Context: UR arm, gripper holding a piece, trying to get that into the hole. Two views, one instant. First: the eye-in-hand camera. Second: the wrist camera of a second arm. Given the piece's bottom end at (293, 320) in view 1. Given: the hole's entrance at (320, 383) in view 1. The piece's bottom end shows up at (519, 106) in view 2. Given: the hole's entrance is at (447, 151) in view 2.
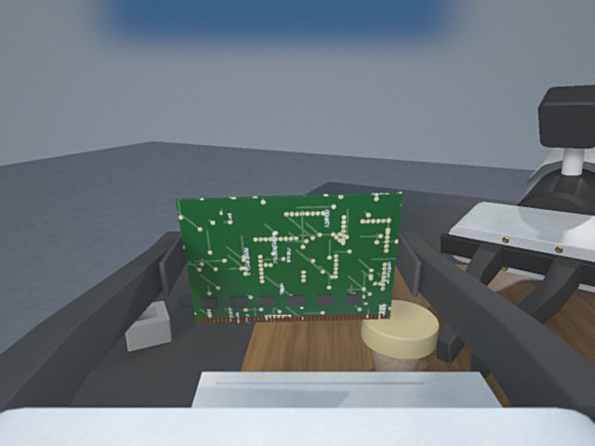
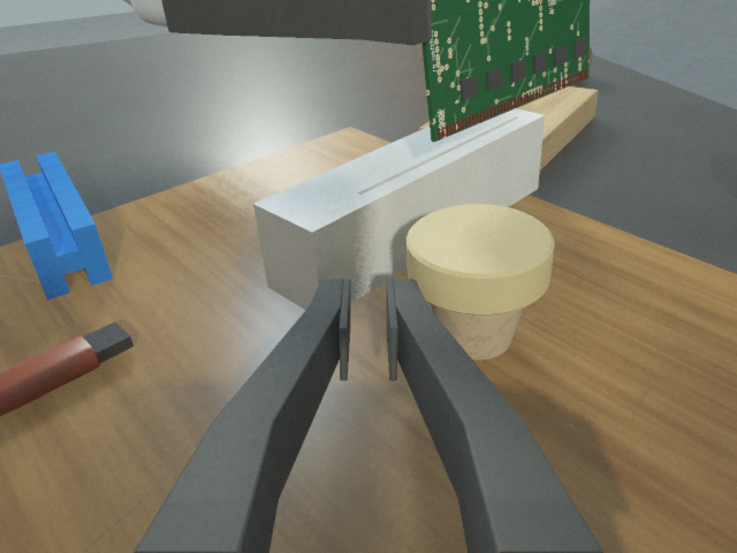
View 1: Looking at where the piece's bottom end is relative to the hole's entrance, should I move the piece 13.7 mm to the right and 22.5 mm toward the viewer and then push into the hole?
No. Swing the piece's top 8° away from the viewer, pivoting on its bottom. Then make that move, and guide it straight in.
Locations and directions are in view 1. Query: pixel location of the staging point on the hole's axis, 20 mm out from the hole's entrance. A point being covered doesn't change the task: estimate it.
(321, 346)
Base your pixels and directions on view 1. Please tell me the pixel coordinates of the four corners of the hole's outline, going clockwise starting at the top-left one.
(220, 381), (420, 381), (421, 384), (220, 384)
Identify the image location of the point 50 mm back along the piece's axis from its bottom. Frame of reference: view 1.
(289, 232)
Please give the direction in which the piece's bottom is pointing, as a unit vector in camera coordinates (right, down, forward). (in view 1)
[0.03, 0.89, 0.46]
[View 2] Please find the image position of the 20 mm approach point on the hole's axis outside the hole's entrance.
(447, 101)
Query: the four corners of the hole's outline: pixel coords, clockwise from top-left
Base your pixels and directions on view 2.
(360, 191), (514, 117), (518, 118), (365, 193)
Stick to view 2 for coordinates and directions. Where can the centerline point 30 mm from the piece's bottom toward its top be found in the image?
(516, 19)
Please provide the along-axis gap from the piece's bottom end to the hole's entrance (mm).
18.9 mm
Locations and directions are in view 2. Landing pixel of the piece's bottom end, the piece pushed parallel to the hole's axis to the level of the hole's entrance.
(515, 155)
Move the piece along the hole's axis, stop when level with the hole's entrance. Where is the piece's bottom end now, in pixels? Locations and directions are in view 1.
(293, 352)
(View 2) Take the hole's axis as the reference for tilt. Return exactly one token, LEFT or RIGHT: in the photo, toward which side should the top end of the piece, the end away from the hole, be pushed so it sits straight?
RIGHT
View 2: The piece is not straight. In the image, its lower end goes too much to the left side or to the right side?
right
